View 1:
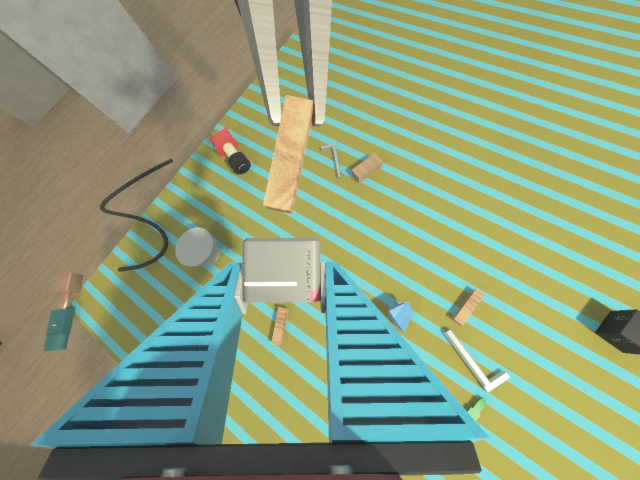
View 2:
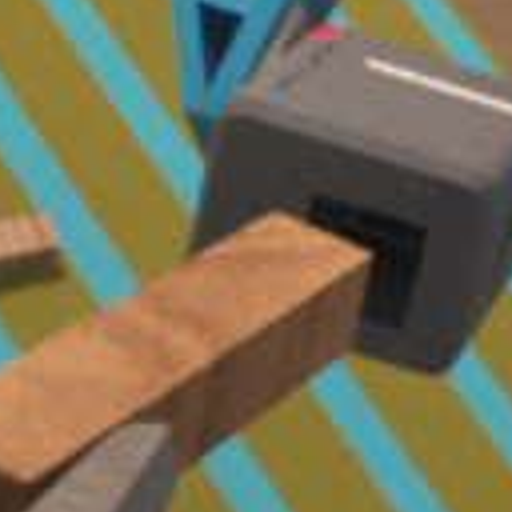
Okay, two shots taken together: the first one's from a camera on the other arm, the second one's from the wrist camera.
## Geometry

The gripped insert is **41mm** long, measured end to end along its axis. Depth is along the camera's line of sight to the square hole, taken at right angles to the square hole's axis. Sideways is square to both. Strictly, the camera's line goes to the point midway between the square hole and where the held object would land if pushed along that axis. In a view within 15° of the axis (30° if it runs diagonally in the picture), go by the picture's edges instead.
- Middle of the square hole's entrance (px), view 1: (278,238)
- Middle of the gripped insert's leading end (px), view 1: (278,210)
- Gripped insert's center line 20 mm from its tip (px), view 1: (289,158)
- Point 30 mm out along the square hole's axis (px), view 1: (277,161)
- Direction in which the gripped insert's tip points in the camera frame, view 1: [-0.20, 0.98, -0.01]
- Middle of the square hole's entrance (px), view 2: (357,262)
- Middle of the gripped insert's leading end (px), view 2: (314,279)
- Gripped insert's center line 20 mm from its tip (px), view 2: (164,377)
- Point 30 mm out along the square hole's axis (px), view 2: (215,429)
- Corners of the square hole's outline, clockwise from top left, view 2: (312,191), (428,228), (402,331), (288,295)
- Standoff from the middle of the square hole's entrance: 10.6 mm
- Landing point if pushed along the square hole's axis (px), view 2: (359,228)
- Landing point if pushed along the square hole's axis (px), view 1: (278,238)
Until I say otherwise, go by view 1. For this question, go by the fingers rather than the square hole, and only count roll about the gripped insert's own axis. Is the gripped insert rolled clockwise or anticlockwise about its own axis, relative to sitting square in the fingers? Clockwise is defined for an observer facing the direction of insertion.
Clockwise
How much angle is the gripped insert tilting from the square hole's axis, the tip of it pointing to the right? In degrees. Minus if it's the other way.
-12
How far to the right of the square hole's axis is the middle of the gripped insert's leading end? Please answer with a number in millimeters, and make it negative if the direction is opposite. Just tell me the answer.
0.1
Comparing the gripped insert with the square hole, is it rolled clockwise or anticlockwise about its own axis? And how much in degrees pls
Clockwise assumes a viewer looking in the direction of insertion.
0 degrees
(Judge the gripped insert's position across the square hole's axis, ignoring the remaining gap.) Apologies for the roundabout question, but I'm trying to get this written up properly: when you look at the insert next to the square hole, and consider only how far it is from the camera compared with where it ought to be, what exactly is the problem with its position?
It's too close to the camera
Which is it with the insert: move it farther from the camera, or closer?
Move it farther from the camera, 3.5 mm.
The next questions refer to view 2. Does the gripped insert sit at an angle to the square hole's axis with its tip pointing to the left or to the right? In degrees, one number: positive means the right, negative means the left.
11
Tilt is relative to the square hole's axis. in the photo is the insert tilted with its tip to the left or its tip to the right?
right
